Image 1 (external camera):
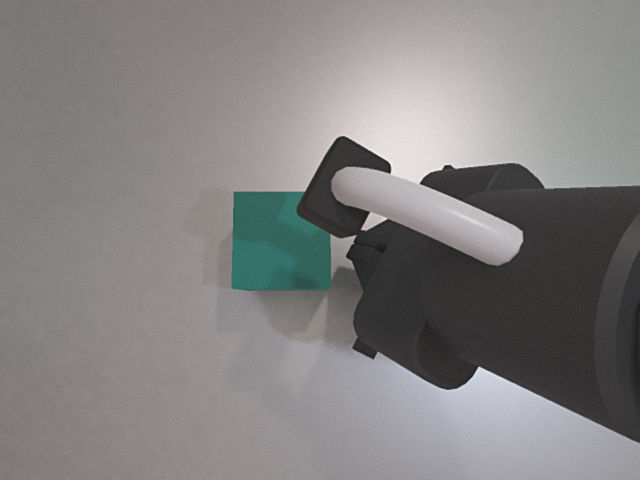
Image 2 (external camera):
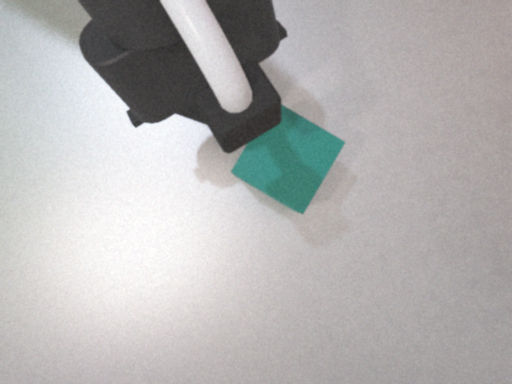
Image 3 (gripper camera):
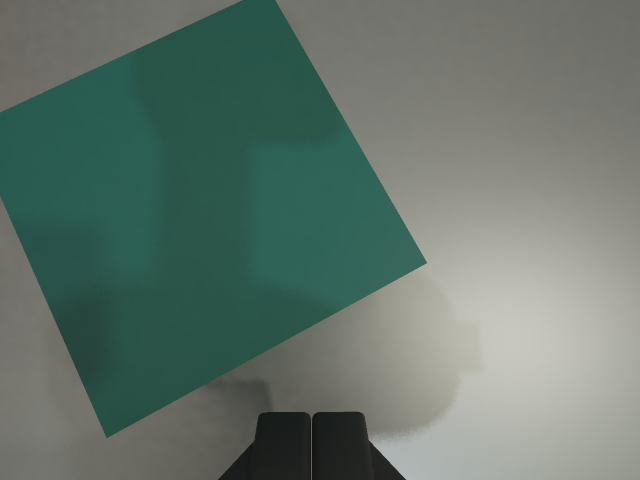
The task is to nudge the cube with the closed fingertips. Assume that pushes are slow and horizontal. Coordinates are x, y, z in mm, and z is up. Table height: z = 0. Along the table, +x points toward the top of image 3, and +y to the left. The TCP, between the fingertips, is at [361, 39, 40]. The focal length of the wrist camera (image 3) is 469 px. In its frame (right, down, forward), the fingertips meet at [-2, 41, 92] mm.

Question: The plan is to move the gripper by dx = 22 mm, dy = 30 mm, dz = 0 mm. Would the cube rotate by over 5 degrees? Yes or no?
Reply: Yes

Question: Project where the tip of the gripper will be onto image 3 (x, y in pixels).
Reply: [165, 339]

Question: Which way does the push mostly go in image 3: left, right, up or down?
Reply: left

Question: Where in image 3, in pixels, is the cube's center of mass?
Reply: [225, 227]

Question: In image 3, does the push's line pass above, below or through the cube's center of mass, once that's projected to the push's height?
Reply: Below it

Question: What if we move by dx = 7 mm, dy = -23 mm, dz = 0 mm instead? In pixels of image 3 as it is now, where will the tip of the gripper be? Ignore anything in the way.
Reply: [428, 415]
